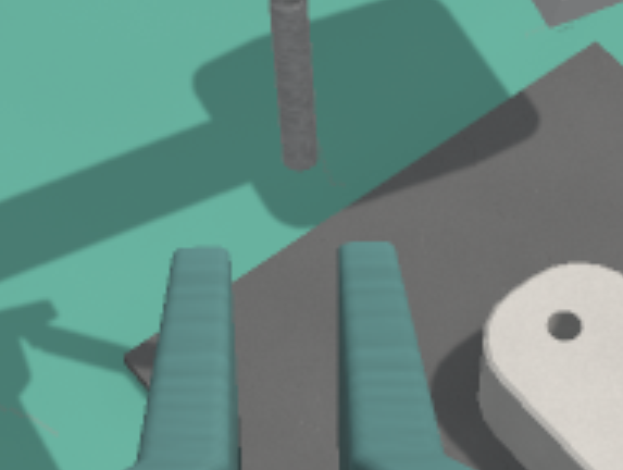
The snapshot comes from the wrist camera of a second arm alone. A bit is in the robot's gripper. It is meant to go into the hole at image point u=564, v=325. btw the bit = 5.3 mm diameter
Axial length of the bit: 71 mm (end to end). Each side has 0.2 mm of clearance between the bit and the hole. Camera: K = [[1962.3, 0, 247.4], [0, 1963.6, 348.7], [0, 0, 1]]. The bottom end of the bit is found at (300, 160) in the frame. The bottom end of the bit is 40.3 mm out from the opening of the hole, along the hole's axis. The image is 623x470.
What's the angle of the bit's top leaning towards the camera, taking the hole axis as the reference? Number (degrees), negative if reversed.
-8.0

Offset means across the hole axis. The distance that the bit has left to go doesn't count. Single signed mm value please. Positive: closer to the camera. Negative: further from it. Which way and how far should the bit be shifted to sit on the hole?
2.1

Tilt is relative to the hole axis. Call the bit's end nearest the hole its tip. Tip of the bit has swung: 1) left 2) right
2

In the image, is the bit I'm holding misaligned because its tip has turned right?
Yes

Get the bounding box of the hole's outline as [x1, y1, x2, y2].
[546, 310, 581, 340]

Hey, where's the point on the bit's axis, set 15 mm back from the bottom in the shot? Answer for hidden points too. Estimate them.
(295, 86)

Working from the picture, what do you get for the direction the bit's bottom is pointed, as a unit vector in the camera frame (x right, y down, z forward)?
[0.08, 0.62, 0.78]

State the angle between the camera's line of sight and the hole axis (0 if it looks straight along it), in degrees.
31.4°

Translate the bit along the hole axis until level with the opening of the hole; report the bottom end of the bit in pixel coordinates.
(309, 302)

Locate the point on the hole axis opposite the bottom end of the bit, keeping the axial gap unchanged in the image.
(586, 182)
